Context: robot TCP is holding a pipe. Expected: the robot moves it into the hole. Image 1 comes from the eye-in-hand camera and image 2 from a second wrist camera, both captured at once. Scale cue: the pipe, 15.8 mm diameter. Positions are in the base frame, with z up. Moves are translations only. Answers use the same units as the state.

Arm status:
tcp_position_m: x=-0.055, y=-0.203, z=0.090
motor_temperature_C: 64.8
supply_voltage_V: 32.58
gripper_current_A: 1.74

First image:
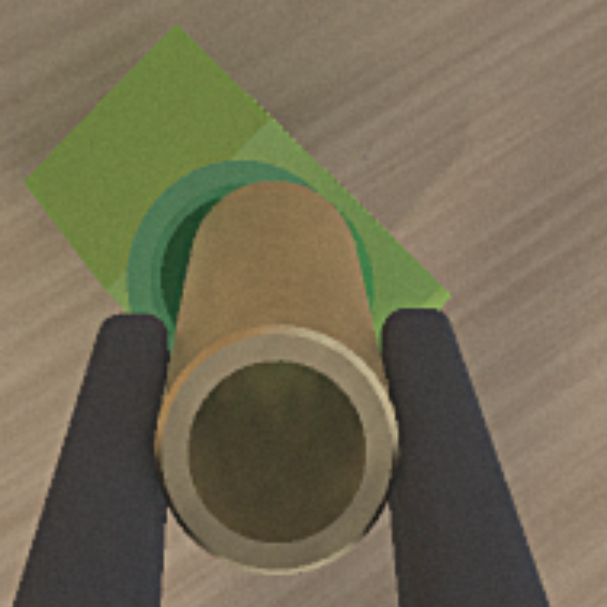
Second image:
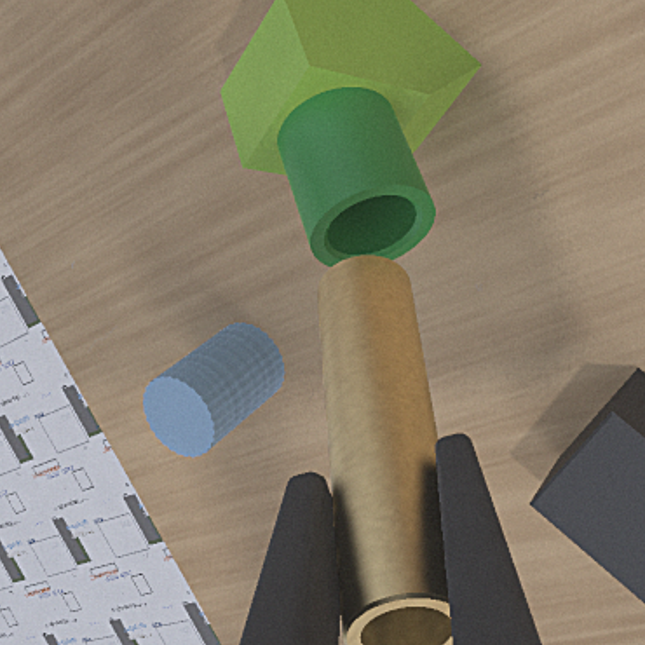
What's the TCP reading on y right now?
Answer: -0.203 m
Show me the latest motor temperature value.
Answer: 64.8 C
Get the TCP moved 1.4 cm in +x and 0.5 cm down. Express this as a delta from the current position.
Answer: x=0.014, y=0.000, z=-0.005
